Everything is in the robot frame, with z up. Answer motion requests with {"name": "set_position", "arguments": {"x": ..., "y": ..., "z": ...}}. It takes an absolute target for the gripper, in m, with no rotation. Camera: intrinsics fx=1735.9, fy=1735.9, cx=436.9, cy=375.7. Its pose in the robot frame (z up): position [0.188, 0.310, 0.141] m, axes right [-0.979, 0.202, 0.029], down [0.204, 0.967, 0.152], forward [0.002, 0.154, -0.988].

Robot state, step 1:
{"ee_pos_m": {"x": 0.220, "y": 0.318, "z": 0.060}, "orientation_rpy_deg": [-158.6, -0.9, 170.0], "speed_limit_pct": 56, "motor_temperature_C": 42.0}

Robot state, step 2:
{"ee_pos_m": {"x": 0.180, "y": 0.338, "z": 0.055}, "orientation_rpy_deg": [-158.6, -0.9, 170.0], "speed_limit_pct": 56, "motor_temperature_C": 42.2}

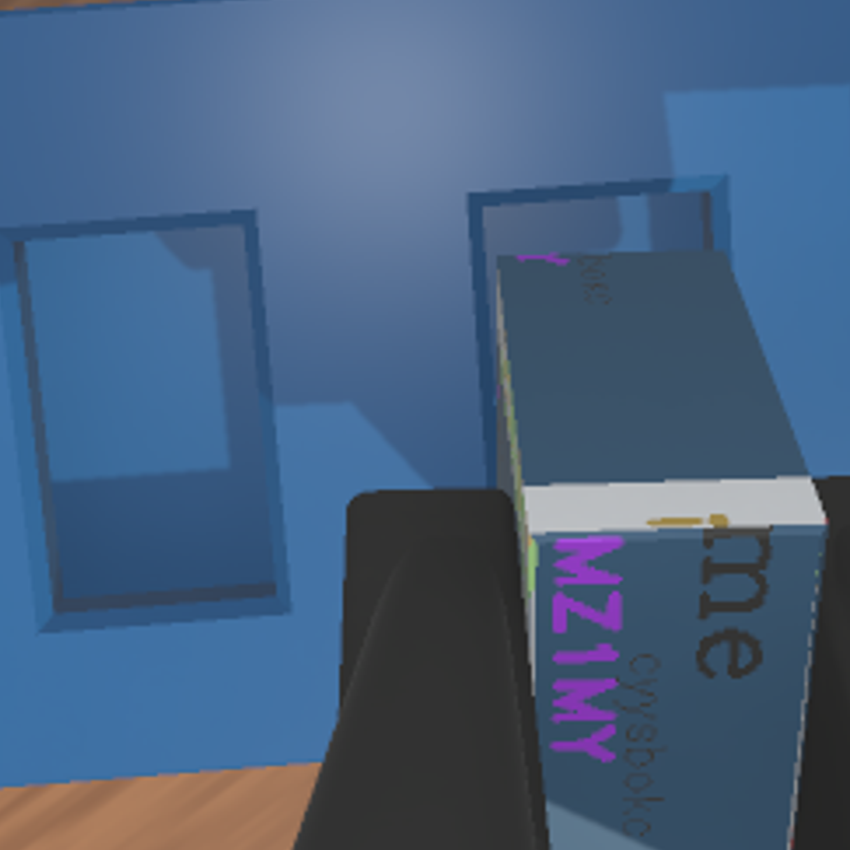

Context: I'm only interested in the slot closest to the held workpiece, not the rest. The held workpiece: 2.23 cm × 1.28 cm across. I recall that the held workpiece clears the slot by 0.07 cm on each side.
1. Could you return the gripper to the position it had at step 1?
{"name": "set_position", "arguments": {"x": 0.220, "y": 0.318, "z": 0.060}}
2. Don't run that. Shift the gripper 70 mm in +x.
{"name": "set_position", "arguments": {"x": 0.250, "y": 0.338, "z": 0.055}}
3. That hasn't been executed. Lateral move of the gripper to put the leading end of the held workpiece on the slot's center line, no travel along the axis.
{"name": "set_position", "arguments": {"x": 0.179, "y": 0.337, "z": 0.055}}
